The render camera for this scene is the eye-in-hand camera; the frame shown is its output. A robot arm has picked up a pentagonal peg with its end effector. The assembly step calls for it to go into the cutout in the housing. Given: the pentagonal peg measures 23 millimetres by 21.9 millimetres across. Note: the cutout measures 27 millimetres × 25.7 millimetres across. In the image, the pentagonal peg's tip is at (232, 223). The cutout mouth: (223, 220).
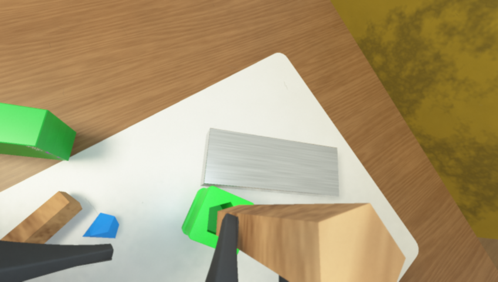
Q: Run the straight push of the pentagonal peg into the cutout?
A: Yes. It's lined up and straight, so push it straight in.
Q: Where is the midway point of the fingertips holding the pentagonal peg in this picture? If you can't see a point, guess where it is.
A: (257, 228)
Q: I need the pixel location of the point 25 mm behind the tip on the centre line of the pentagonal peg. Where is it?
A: (243, 226)
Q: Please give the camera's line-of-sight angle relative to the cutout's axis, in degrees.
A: 12°
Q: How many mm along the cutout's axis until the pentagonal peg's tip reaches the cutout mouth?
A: Hard to tell from nearly end-on: roughly 13 to 33 mm. A side view would help.
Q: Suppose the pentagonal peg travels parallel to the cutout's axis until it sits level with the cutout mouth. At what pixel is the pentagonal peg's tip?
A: (223, 220)
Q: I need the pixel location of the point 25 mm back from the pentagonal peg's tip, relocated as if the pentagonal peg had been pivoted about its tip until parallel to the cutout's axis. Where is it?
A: (243, 226)
